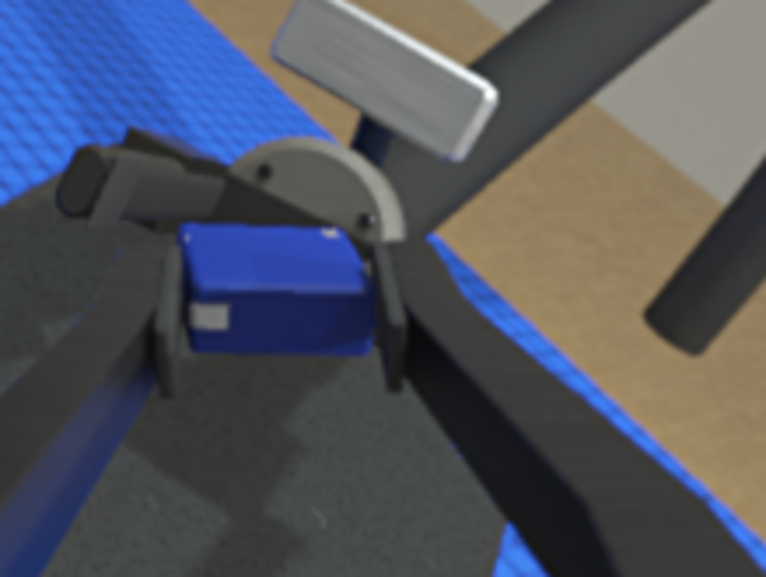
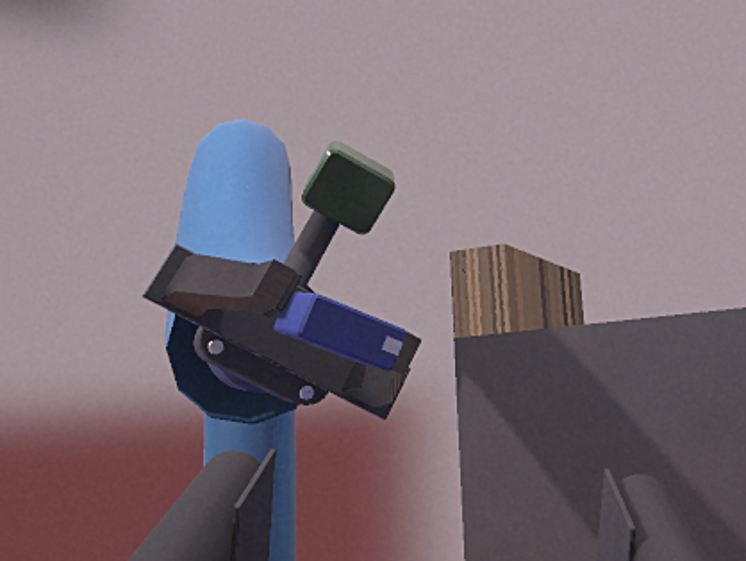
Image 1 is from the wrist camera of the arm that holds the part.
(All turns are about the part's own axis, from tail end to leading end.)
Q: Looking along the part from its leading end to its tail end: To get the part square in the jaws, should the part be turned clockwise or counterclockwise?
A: clockwise

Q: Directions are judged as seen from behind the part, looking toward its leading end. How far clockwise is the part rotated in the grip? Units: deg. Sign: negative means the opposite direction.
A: 7
